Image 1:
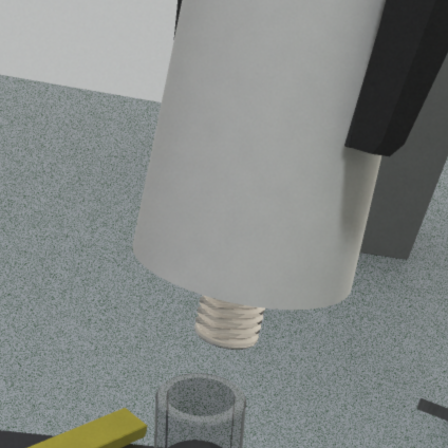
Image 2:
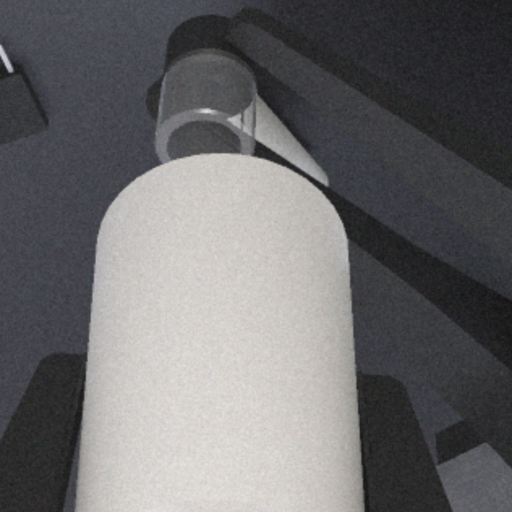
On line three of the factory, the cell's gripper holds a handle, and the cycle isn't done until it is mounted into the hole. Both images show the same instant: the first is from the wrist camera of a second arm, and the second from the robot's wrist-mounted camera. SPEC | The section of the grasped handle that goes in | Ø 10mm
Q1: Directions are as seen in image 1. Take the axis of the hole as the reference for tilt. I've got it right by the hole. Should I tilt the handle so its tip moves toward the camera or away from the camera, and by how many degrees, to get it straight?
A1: Tip away from the camera, 4°
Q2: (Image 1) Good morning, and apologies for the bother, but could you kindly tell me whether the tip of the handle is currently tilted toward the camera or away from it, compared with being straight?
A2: Toward
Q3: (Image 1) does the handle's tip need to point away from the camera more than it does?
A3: yes
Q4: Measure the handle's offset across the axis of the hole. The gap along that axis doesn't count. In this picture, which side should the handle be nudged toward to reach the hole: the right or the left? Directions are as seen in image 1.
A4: It should be nudged toward the left.
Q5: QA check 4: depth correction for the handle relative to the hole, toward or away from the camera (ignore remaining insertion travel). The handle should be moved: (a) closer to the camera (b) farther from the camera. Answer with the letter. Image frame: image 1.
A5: b
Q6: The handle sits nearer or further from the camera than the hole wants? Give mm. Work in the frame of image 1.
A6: Nearer, 1.2 mm.
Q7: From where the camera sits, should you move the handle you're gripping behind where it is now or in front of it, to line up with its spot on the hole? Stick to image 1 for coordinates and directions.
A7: Behind
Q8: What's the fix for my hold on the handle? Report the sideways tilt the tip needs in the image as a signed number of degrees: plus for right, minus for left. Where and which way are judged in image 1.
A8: 8°
